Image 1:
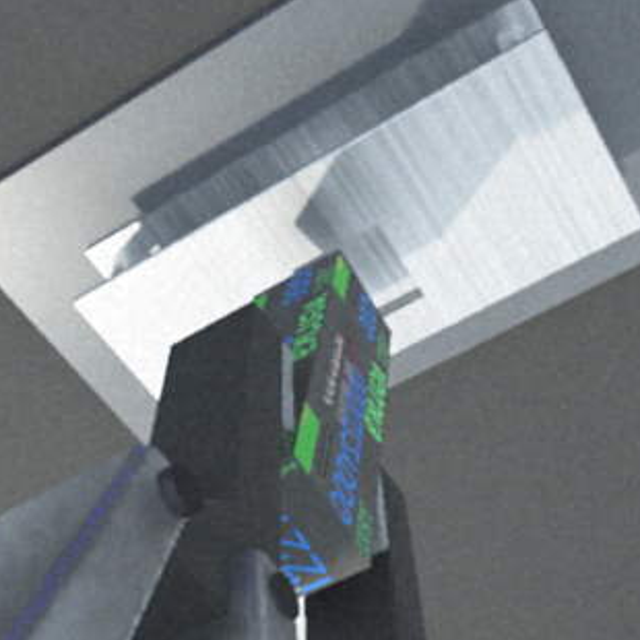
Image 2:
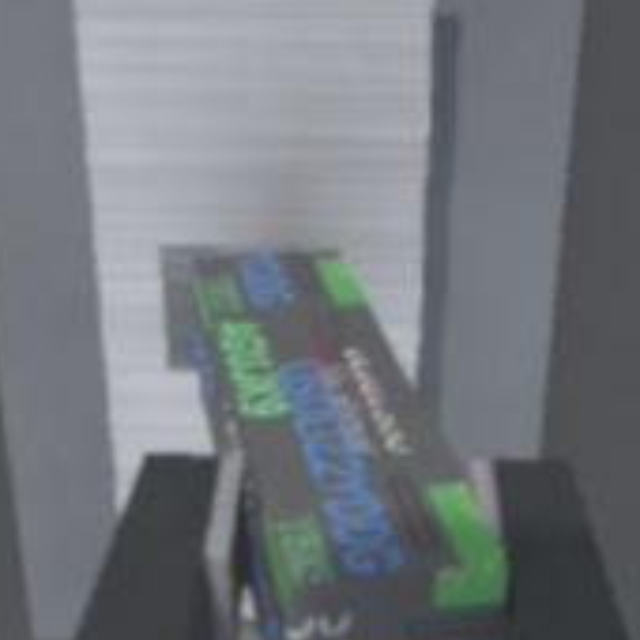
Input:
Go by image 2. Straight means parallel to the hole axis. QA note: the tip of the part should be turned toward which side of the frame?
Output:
Right

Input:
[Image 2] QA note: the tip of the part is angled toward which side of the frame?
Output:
Left

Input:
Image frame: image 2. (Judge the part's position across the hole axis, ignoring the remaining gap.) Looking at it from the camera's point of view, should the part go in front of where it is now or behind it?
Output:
behind

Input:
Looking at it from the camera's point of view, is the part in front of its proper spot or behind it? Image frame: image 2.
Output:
front

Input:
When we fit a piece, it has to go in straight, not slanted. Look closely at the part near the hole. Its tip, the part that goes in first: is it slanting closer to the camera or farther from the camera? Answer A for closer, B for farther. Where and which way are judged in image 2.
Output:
B

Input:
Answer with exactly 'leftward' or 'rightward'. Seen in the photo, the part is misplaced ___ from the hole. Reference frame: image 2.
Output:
rightward

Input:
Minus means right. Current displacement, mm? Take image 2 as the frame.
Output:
-4.6 mm

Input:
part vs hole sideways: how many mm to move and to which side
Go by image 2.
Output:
4.6 mm, left
